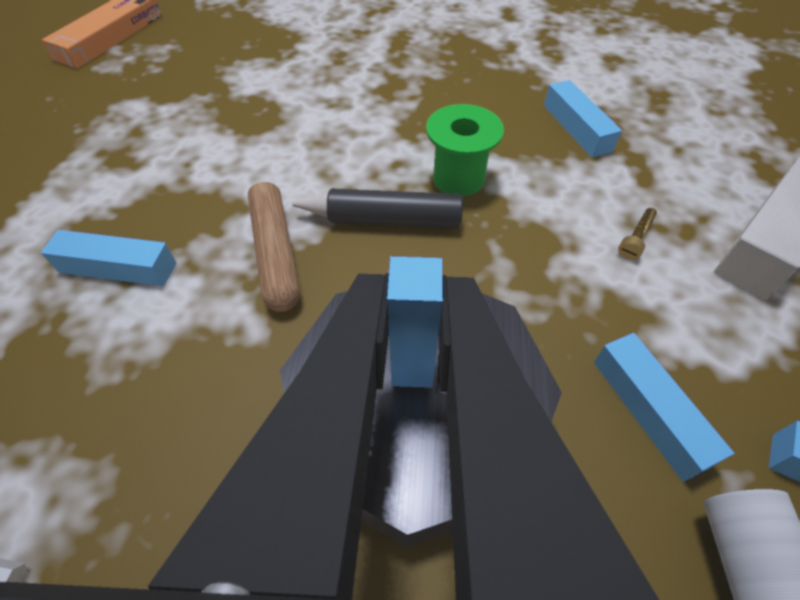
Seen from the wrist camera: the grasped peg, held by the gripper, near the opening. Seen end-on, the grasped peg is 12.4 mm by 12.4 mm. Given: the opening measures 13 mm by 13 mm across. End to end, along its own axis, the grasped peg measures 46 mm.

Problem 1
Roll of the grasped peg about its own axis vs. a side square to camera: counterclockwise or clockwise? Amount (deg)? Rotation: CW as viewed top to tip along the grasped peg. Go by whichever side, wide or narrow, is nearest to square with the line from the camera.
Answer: 0°

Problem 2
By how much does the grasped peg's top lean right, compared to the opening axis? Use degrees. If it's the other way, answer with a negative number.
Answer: 0

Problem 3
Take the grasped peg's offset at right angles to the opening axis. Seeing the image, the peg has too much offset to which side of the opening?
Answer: The left

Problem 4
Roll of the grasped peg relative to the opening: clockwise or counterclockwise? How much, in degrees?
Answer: 2° counterclockwise

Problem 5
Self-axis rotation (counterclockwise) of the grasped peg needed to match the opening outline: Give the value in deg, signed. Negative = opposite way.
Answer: -2
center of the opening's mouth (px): (458, 375)
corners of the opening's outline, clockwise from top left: (438, 355), (479, 358), (479, 395), (436, 392)
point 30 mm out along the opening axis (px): (468, 323)
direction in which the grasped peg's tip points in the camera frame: [0.00, 0.57, 0.82]
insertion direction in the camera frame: [0.00, 0.58, 0.82]
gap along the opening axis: 3 mm
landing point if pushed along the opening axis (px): (412, 373)
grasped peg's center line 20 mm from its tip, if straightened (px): (413, 334)
